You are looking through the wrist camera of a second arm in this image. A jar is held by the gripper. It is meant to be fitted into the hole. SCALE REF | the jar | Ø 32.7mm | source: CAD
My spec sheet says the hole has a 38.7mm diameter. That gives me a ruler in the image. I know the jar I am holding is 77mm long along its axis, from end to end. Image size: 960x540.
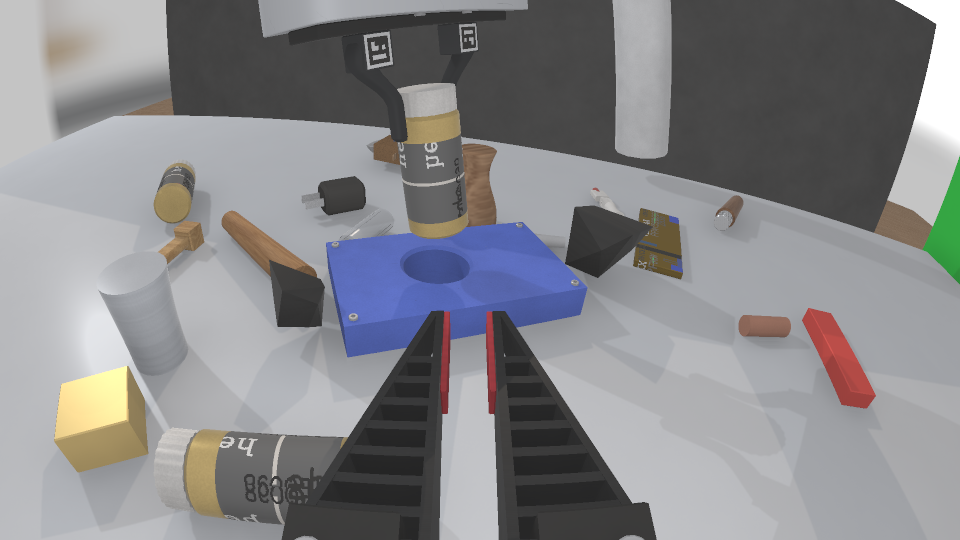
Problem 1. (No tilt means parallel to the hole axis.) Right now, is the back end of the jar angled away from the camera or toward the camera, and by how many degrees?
Away from the camera, 2 degrees
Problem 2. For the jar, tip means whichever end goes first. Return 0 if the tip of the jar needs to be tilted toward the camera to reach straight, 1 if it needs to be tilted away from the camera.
1
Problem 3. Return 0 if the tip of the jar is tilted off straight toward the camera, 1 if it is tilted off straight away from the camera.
0
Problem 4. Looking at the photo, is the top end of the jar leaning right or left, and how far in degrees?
Left, 9°
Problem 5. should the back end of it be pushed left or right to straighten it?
right
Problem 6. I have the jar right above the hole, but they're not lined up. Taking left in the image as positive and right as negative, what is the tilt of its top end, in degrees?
9°
